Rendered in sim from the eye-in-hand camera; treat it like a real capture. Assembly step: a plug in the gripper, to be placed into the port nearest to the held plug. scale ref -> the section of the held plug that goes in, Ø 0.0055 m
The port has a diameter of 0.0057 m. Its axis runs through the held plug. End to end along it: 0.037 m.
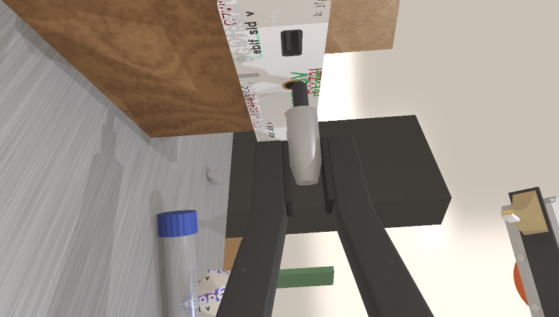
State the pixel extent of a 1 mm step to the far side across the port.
1.3

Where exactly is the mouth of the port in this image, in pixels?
(292, 85)

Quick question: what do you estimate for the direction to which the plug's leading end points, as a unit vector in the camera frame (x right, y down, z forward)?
[-0.06, -0.96, 0.28]

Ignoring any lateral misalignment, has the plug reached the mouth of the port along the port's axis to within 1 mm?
yes

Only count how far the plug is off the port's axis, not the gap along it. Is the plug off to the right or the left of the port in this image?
The right

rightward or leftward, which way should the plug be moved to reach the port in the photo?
leftward

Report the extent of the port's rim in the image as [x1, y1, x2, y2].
[284, 81, 300, 88]

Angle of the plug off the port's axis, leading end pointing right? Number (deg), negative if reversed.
0

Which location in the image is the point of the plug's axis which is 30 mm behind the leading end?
(305, 163)

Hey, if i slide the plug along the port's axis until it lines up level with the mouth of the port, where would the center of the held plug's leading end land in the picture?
(299, 83)

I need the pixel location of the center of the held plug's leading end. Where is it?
(299, 83)
